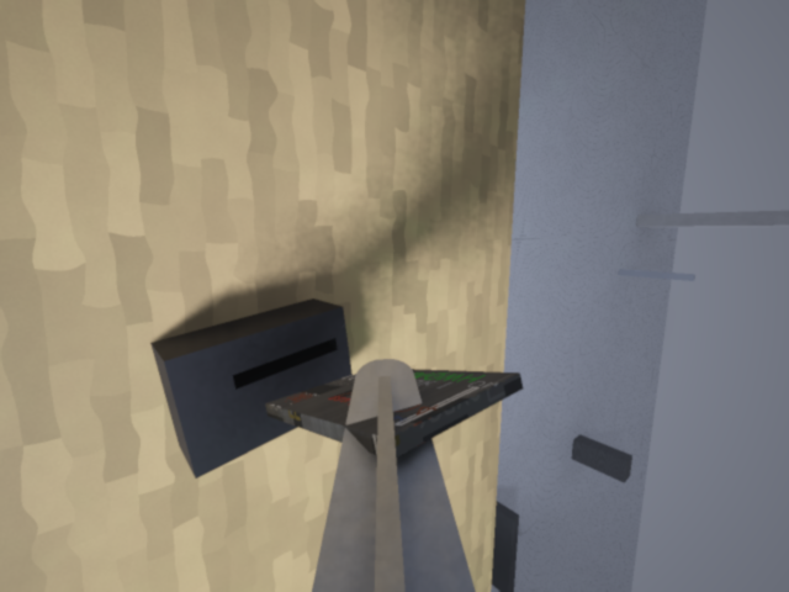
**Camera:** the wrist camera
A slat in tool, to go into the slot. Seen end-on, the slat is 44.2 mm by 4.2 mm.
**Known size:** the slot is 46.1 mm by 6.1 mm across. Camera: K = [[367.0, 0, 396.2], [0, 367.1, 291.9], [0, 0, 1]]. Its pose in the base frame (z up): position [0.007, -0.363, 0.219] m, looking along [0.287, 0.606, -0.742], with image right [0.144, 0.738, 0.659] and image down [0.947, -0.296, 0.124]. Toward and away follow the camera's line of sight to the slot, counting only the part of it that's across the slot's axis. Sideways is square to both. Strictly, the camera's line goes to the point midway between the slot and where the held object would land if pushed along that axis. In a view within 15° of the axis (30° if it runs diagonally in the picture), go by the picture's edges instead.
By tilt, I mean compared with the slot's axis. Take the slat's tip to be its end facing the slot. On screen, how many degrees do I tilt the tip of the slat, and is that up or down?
10°, up
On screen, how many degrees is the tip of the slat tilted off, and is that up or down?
10°, down
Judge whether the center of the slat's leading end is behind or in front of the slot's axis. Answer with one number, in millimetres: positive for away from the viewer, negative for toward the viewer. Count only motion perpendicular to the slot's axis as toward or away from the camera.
1.9
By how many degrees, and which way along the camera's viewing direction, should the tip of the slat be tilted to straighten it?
11° toward the camera
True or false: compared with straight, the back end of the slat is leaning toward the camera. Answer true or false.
true
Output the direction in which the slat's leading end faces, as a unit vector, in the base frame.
[0.27, -0.02, -0.96]
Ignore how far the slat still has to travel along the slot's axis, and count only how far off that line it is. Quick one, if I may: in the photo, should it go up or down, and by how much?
Up, 1.8 mm
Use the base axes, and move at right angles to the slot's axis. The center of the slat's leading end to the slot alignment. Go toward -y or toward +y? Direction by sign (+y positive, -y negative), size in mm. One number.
0.3
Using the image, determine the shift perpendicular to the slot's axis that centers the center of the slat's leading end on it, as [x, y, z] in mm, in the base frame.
[-2.6, 0.3, 0.0]
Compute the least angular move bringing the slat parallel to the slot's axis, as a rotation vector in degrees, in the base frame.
[1, 15, 0]
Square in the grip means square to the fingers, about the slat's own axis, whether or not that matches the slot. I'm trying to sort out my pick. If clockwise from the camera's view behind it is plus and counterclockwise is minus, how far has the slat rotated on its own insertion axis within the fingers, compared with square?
12°
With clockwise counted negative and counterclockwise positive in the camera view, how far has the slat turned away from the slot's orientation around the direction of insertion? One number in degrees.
-6°
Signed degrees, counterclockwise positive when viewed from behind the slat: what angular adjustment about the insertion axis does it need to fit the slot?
+6
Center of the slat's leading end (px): (326, 389)
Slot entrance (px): (290, 361)
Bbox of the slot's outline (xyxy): [232, 337, 337, 389]
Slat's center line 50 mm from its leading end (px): (417, 402)
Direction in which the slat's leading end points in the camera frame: [-0.61, 0.14, 0.78]
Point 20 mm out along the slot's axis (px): (313, 375)
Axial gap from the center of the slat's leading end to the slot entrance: 29.1 mm
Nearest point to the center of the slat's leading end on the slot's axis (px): (325, 382)
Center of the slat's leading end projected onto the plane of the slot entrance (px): (290, 367)
